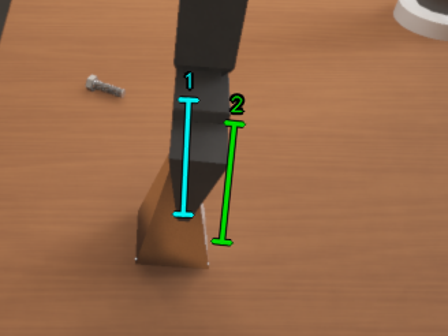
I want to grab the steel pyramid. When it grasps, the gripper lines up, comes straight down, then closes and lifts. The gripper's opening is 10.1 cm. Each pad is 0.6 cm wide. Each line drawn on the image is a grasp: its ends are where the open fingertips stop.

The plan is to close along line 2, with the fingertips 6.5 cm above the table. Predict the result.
The fingers miss it, and close on air.
